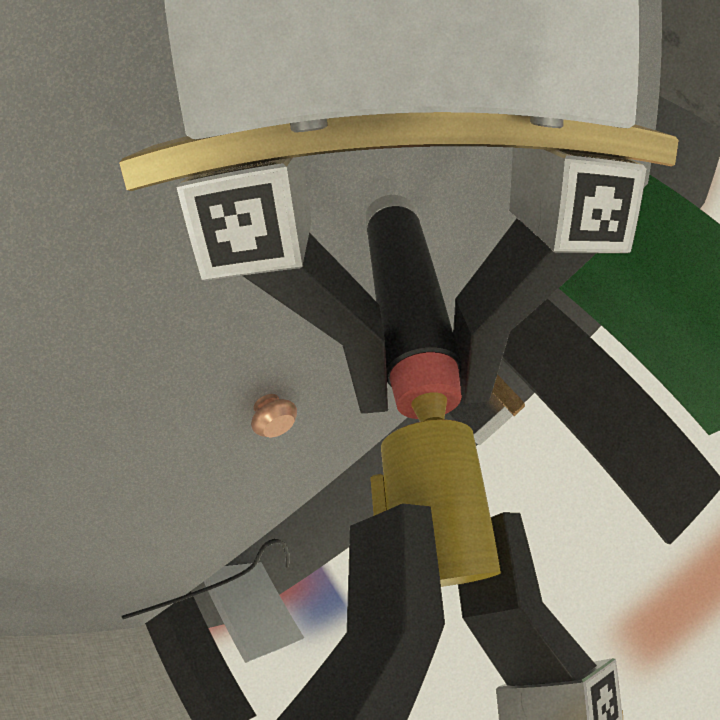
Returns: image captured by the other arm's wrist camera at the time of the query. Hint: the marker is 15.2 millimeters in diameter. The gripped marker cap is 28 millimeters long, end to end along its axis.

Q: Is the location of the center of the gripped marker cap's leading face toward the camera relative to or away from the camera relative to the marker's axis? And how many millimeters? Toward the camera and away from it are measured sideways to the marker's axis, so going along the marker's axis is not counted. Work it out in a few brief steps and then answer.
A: Leading end at (427, 441), marker at (432, 422)
Gap along the axis ≈ 3.1 mm
Pushed straight on, it lands at (425, 427)
Its miss has a component of 3.8 px away from the camera
Scale that way ≈ 2.28 px/mm
Offset = 3.8 / 2.28 = 1.7 mm
Answer: 1.7 mm away
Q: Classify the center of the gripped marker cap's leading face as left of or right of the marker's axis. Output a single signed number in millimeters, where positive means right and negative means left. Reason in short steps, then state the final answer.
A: Leading end at (427, 441), marker at (432, 422)
Gap along the axis ≈ 3.1 mm
Pushed straight on, it lands at (425, 427)
Its miss has a component of 8.6 px left
Scale that way ≈ 4.9 px/mm
Offset = 8.6 / 4.9 = 1.8 mm
Answer: -1.8
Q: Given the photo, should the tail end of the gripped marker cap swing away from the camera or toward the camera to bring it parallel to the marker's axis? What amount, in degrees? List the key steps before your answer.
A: Leading end at (427, 441)
20 mm back along its center line: (441, 538)
If it were straight, that would be at (441, 537)
The difference has a component of 0.5 px away from the camera
At about 1.08 px/mm, that's 0.5 / 1.08 = 0.5 mm
Its tail end leans asin(0.5 / 20) = 1° that way, so its leading end points toward the camera
Answer: 1 degree toward
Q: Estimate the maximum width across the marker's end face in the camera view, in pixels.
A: 22
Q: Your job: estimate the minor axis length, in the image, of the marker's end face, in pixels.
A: 11
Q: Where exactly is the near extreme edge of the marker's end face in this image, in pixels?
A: (432, 417)
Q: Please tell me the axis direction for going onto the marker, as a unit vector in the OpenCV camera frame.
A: [-0.06, -0.78, 0.62]
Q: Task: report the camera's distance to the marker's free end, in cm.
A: 8.2 cm
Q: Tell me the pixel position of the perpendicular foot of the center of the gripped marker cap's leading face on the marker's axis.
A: (435, 436)
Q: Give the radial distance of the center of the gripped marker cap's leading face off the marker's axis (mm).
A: 2.4
